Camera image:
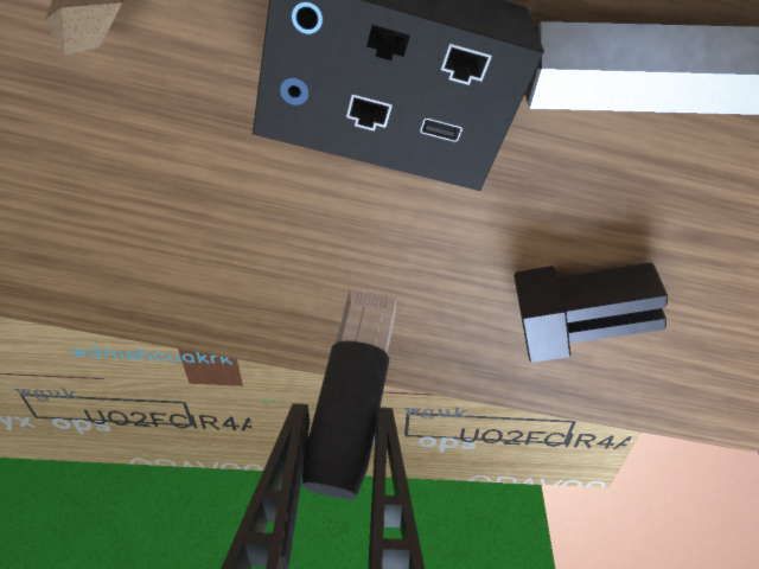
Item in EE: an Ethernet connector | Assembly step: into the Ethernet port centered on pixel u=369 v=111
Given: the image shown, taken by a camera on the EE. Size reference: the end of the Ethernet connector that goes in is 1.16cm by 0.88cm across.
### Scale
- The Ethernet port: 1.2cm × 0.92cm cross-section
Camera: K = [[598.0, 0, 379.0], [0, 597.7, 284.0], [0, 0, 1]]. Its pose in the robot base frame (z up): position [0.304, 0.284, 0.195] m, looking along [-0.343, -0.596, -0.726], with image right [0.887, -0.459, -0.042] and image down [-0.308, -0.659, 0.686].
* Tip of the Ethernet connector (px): (373, 298)
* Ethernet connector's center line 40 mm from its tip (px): (336, 458)
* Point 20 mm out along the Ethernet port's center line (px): (365, 142)
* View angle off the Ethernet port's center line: 27°
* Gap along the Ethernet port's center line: 0.0753 m
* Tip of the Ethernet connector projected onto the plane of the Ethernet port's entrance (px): (384, 142)
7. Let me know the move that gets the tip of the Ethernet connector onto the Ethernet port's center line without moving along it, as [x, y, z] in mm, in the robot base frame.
[0.7, 12.4, 0.0]
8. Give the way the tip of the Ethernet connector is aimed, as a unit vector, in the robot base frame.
[0.25, 0.16, -0.95]
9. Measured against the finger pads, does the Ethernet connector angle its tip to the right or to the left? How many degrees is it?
Right, 8°
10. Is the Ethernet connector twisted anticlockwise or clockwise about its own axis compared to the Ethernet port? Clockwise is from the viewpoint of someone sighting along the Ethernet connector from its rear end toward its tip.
Anticlockwise
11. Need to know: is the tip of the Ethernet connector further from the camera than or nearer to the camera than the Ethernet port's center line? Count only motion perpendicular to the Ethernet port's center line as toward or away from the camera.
Further
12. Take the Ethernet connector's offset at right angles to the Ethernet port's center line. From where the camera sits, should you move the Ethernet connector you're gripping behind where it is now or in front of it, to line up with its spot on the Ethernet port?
In front
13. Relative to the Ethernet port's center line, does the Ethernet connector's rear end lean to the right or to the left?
Left
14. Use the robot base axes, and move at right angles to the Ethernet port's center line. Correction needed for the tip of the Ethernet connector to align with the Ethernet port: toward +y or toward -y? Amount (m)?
+y, 0.0124 m
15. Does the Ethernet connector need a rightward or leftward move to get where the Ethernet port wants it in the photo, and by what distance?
Leftward, 6.0 mm
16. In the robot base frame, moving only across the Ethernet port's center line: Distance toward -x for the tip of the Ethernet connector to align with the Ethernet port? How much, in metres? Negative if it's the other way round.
-0.0007
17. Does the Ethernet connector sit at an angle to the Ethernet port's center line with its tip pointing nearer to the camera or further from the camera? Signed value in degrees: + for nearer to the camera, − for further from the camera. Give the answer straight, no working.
16
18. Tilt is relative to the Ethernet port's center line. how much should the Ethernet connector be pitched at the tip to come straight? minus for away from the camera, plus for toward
-16°
